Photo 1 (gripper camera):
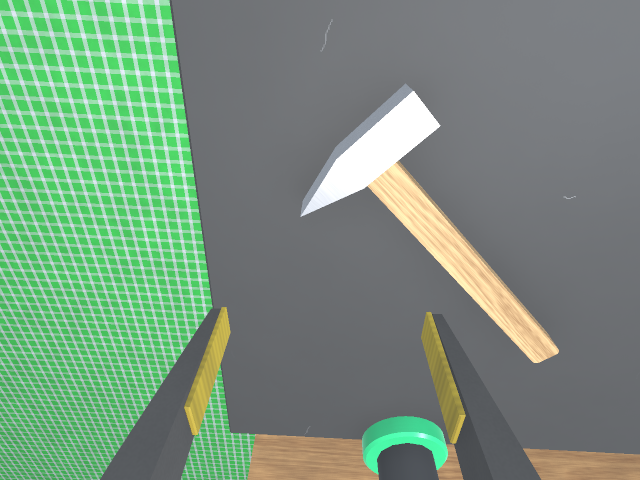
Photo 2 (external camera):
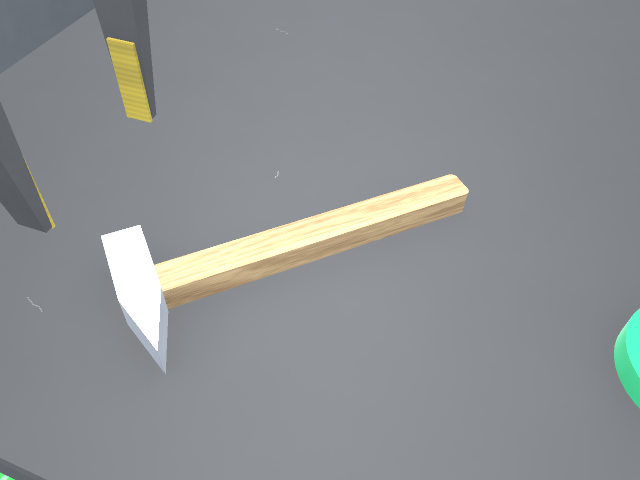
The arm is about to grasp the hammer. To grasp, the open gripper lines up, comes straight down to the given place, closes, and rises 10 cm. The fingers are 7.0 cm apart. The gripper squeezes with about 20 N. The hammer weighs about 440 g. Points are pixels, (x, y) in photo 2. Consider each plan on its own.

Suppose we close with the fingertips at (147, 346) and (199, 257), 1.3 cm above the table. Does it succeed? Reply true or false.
false

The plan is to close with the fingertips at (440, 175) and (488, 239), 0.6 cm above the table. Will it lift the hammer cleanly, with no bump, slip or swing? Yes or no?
No

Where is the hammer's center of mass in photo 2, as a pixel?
(164, 279)
